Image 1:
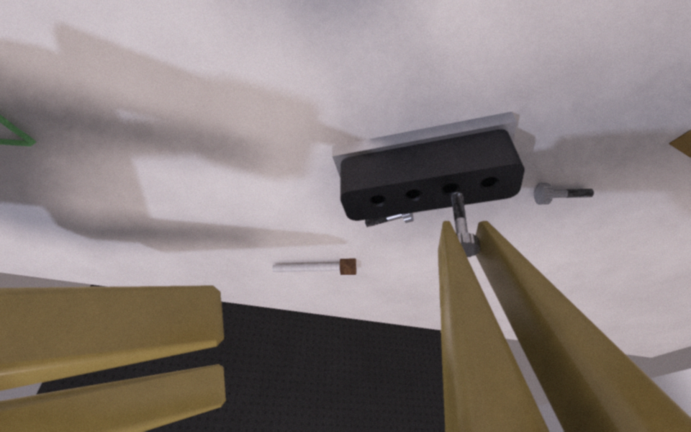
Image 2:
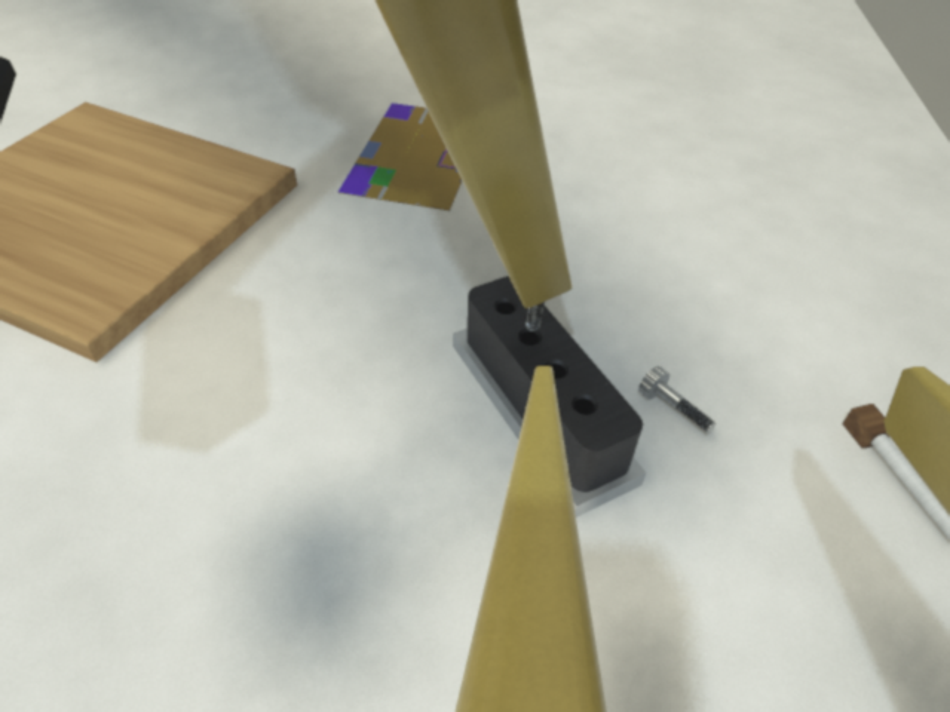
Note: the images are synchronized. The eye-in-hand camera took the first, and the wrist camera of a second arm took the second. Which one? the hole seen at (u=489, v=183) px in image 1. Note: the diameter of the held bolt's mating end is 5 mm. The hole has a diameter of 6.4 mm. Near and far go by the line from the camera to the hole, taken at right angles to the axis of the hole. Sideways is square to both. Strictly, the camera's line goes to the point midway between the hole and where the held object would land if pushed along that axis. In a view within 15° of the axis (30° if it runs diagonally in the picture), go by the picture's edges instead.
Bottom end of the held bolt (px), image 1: (456, 195)
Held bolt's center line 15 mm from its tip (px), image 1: (460, 223)
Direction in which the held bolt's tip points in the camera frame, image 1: [0.09, -0.79, 0.60]
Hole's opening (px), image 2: (505, 306)
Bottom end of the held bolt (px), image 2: (532, 325)
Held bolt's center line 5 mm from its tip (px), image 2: (534, 315)
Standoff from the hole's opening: 2.2 mm
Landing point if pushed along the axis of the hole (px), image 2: (532, 330)
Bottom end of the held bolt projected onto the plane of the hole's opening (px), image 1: (456, 191)
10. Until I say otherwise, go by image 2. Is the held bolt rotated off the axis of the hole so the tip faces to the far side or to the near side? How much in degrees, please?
4 deg to the far side
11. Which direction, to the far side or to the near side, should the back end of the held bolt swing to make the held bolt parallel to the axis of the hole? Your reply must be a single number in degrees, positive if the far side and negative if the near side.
+4
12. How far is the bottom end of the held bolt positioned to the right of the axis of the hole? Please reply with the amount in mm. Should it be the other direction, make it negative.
+9.7
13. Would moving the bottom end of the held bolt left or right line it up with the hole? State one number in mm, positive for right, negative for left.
-9.7
